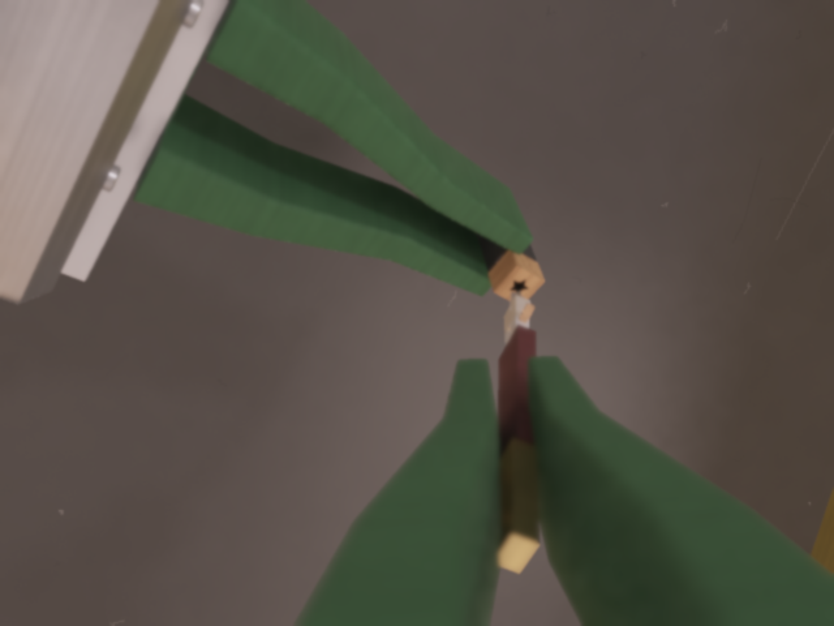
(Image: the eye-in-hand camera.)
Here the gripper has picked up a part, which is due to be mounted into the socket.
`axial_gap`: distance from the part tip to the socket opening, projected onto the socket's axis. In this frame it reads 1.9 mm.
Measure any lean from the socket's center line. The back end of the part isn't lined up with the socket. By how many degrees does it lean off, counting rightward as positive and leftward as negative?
-8°
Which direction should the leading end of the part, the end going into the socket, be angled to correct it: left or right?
left
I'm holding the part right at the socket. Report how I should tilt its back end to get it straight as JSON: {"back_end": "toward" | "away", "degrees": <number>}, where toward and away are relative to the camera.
{"back_end": "away", "degrees": 13}
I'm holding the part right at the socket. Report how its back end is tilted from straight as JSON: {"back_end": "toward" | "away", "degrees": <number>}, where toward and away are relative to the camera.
{"back_end": "toward", "degrees": 13}
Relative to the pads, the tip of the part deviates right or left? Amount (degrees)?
Right, 5 deg
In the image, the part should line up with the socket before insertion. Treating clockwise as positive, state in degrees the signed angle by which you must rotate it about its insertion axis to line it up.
+13°
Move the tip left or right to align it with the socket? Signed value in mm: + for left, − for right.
-1.0
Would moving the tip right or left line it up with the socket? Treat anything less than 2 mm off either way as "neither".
neither
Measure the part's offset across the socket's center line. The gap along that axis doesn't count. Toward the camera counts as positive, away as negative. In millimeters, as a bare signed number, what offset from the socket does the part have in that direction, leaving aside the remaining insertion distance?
-0.6
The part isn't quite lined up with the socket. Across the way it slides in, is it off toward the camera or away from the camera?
away
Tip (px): (517, 295)
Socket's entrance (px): (519, 286)
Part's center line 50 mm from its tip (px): (516, 440)
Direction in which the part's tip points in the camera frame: [0.12, -0.48, 0.87]
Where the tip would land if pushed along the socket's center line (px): (515, 290)
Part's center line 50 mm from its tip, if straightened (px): (576, 475)
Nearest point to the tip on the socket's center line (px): (520, 291)
